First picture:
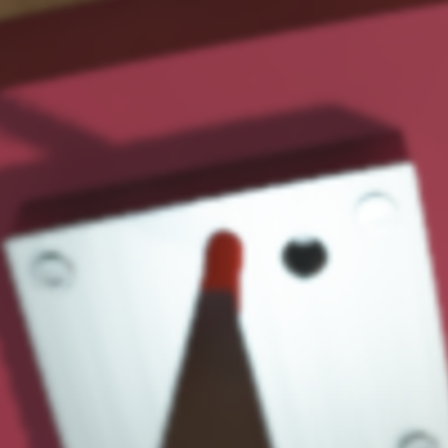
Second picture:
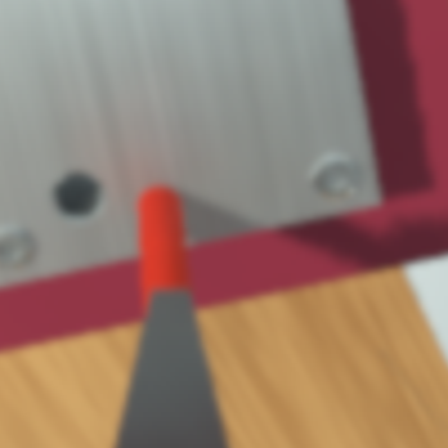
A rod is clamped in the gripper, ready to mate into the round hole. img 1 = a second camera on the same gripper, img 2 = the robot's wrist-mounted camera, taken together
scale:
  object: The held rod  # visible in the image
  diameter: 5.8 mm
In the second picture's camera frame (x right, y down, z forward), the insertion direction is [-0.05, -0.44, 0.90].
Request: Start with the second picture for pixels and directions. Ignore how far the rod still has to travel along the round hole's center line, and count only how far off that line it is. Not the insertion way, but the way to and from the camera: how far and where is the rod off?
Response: 2 mm too far from the camera

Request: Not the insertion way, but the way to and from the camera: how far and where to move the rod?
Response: 2 mm closer to the camera

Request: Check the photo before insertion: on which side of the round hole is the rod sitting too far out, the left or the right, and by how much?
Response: The right, 11 mm

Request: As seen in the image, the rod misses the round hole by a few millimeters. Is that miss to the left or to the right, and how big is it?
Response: To the right, 11 mm

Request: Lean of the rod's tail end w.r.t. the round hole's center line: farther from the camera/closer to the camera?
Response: farther

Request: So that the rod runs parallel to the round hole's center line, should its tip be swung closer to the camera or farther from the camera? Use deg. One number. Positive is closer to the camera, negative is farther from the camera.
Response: -4
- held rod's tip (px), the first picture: (224, 247)
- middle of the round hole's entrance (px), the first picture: (304, 256)
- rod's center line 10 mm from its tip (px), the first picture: (222, 272)
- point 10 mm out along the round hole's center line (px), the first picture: (305, 287)
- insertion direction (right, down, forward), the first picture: [0.04, -0.44, 0.90]
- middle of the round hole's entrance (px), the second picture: (78, 197)
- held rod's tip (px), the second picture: (159, 205)
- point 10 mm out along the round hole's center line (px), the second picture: (77, 225)
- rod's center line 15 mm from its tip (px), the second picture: (164, 257)
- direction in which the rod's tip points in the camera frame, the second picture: [-0.04, -0.50, 0.86]
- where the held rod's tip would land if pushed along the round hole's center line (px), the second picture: (159, 204)
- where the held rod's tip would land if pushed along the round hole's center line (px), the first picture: (224, 246)

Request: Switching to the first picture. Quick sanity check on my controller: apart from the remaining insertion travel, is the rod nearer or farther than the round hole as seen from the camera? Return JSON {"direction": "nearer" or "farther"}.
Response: {"direction": "nearer"}

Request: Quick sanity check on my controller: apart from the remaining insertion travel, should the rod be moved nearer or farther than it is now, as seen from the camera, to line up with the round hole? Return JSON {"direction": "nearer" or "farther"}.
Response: {"direction": "farther"}
